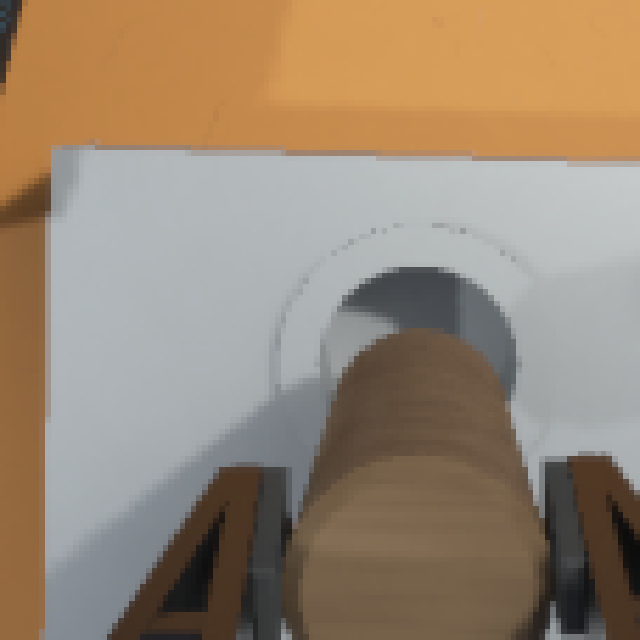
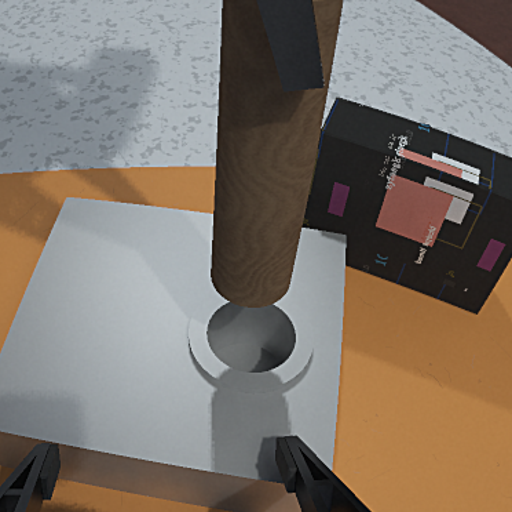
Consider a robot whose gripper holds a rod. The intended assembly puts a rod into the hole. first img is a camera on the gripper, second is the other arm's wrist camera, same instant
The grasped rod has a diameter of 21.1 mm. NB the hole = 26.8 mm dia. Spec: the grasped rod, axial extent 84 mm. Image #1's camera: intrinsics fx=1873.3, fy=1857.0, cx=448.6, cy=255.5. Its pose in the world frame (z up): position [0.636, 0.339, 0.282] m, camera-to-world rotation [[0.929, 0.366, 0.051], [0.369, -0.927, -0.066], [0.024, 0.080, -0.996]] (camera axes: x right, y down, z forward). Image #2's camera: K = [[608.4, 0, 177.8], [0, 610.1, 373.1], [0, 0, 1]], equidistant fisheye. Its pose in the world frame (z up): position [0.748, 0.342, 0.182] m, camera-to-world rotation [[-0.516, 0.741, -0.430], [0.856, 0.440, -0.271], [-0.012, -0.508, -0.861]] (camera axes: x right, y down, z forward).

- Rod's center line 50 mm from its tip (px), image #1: [419, 500]
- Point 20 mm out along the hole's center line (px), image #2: [258, 292]
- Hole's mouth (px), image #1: [418, 364]
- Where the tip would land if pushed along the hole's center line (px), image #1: [418, 383]
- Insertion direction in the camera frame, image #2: [0.01, 0.51, 0.86]
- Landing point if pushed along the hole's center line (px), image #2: [243, 332]
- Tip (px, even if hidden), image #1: [419, 413]
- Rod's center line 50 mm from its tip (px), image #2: [269, 124]
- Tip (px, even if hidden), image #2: [250, 279]
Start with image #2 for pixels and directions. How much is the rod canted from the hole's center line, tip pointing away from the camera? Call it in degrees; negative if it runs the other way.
-1
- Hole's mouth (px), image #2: [251, 333]
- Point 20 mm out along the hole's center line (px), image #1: [419, 386]
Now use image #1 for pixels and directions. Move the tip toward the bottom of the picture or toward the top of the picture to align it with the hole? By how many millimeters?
Up, 2.5 mm
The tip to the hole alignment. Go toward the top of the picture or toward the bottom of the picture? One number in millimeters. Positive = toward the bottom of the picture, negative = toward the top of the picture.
-2.5
